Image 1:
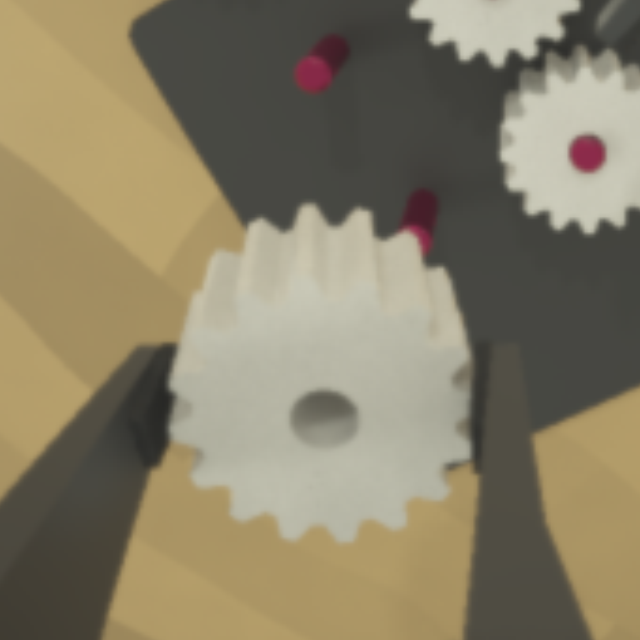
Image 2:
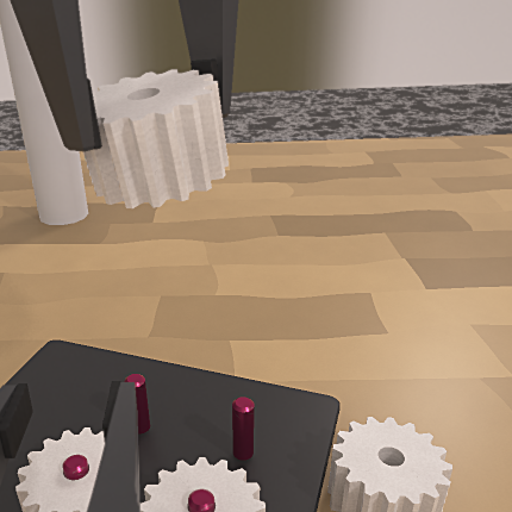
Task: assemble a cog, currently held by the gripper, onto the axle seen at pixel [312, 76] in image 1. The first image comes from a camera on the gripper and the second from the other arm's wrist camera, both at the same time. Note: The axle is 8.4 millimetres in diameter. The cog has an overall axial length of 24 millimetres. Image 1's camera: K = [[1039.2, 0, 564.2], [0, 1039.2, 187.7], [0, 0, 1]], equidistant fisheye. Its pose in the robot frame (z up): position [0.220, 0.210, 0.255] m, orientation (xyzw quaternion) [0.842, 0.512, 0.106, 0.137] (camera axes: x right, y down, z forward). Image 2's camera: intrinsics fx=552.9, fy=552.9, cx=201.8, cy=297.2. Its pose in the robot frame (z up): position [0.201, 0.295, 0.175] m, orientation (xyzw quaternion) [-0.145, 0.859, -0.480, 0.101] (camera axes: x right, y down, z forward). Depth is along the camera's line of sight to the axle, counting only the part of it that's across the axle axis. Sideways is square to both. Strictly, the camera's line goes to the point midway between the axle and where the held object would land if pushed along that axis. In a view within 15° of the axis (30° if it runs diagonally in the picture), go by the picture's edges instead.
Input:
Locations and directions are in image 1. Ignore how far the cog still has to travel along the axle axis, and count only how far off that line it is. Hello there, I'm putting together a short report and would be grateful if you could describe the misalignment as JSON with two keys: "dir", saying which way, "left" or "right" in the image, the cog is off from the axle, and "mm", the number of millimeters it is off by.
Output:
{"dir": "right", "mm": 24.0}
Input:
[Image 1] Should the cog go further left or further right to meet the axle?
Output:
left
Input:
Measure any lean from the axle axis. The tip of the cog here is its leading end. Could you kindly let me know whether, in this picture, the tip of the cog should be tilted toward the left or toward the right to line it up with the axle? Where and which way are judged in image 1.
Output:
The tip should be tilted toward the right.
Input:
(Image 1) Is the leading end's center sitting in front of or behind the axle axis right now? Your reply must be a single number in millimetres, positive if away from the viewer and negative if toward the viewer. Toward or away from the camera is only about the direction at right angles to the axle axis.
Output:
4.9
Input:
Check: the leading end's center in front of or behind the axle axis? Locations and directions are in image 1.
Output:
Behind
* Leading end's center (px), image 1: (325, 333)
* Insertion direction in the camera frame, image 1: [-0.04, -0.34, 0.94]
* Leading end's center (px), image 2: (161, 174)
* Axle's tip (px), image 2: (243, 402)
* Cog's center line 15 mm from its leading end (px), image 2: (150, 125)
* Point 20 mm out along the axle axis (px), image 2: (243, 360)
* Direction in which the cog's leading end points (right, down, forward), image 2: [0.16, 0.78, 0.60]
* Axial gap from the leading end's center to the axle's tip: 89.4 mm
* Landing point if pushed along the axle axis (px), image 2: (178, 403)
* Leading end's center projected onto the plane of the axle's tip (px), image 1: (394, 147)
